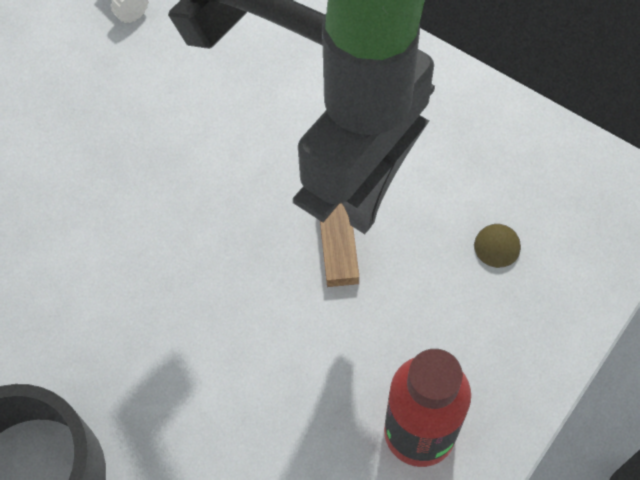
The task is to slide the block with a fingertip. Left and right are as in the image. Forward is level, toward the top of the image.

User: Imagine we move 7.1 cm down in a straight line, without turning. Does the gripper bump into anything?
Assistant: Yes.
